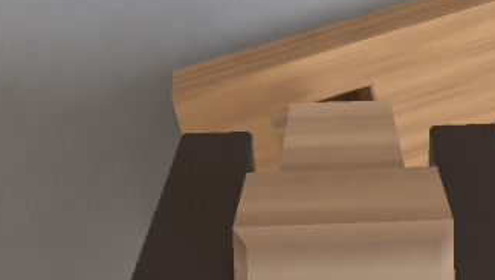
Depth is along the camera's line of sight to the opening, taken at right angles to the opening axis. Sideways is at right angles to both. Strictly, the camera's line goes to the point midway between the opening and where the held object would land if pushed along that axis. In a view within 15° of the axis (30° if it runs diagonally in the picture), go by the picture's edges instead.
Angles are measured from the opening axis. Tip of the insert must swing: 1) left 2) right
1
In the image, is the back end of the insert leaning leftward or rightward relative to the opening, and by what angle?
Leftward, 8°
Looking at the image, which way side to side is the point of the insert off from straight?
Right
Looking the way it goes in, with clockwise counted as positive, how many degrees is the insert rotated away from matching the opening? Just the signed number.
+14
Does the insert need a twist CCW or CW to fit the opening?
It needs a 14° twist CCW.
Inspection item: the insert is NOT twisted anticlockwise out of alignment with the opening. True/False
True
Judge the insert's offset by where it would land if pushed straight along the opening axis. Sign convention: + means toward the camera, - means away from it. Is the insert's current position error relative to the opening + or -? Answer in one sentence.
The error is +.
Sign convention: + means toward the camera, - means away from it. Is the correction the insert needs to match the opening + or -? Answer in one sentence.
The correction is -.
